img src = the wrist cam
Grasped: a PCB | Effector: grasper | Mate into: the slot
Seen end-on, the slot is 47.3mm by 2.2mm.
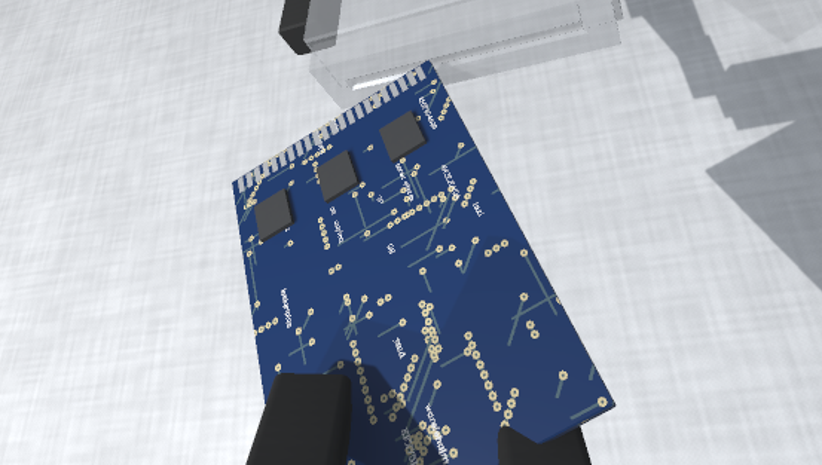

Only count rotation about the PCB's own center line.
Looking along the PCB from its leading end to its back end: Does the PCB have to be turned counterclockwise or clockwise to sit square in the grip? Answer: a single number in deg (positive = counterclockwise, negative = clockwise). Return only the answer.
27

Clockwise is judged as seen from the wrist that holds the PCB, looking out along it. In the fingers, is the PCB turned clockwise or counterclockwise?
Counterclockwise

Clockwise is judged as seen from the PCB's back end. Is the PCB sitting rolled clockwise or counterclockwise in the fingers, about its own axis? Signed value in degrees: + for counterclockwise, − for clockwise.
27
